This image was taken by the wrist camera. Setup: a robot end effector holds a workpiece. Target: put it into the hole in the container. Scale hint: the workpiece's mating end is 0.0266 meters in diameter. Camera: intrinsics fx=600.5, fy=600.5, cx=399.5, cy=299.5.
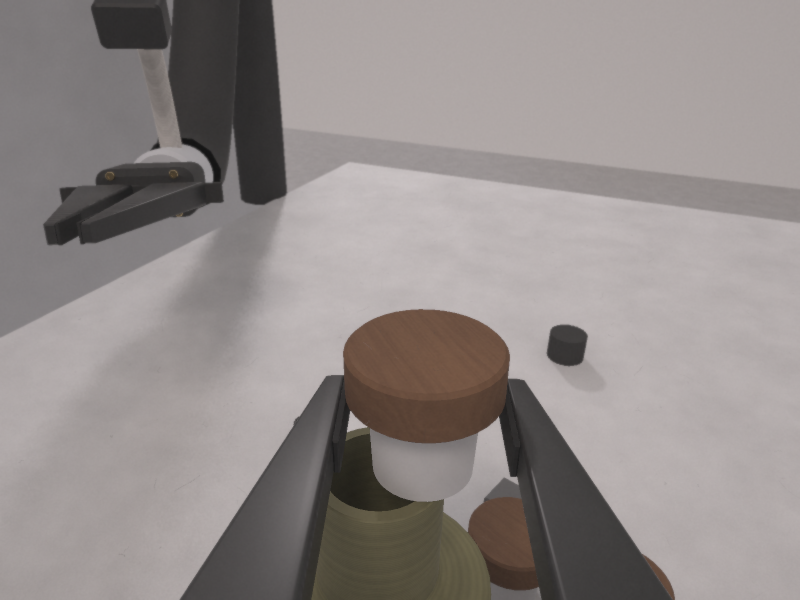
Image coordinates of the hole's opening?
(378, 469)
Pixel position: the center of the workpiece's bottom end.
(422, 463)
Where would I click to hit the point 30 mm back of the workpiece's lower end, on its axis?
(425, 363)
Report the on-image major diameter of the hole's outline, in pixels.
109 px
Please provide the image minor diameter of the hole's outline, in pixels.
78 px
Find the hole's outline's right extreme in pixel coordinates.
(433, 470)
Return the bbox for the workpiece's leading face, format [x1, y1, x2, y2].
[372, 431, 472, 501]
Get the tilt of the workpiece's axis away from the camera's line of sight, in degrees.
47°
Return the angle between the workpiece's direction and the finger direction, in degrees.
90°
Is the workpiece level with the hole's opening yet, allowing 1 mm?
yes
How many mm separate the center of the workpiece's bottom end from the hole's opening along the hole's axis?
0.4 mm
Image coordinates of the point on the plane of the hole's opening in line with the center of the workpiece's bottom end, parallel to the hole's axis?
(422, 464)
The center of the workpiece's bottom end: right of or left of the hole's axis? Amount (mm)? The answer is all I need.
right, 10.9 mm
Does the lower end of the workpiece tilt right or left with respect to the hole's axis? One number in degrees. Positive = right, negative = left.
1
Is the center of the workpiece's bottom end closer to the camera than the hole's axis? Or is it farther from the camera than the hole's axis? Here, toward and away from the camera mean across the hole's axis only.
farther
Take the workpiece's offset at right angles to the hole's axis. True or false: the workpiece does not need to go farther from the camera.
True
